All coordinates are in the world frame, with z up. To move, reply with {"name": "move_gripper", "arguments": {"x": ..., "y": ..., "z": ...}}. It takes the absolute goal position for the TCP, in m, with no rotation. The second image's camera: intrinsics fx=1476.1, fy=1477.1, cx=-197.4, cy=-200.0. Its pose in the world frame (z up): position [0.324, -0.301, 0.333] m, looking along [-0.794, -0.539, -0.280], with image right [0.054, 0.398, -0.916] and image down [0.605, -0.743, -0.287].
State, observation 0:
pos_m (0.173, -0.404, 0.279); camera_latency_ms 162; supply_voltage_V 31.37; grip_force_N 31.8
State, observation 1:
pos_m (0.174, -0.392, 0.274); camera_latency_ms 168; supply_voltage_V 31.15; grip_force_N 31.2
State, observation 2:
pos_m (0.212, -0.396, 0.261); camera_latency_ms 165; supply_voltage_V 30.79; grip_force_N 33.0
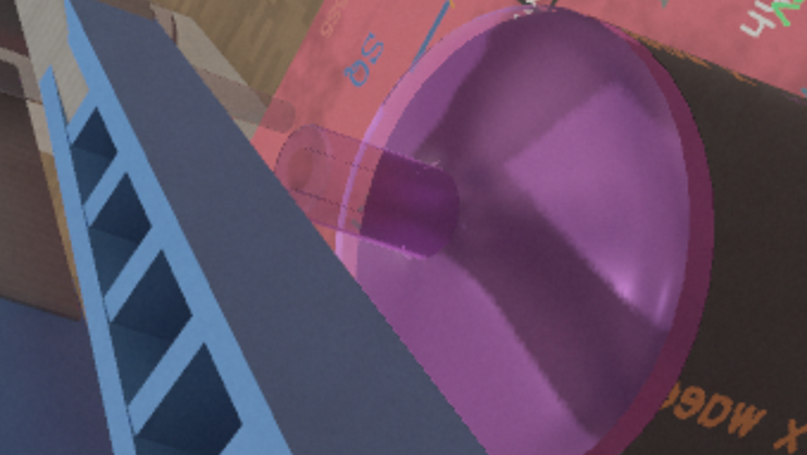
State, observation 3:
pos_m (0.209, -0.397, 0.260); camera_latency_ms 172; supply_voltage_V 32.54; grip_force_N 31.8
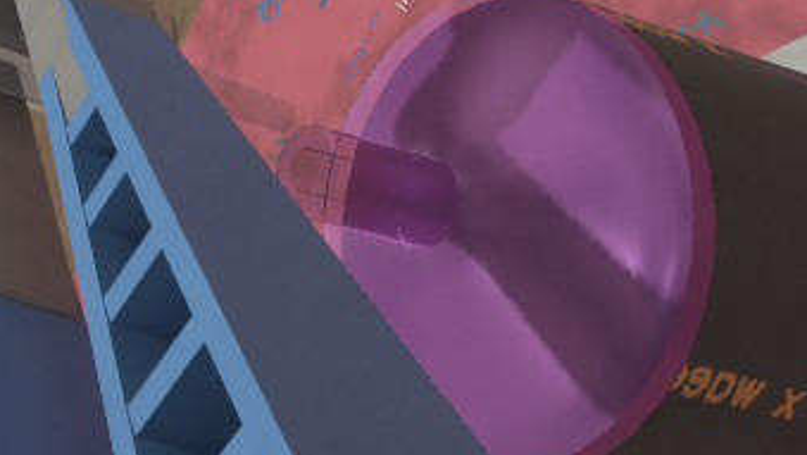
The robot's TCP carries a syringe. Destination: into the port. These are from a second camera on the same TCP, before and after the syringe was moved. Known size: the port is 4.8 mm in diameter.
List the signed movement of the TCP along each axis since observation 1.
(0.035, -0.005, -0.014)
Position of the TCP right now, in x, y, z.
(0.209, -0.397, 0.260)
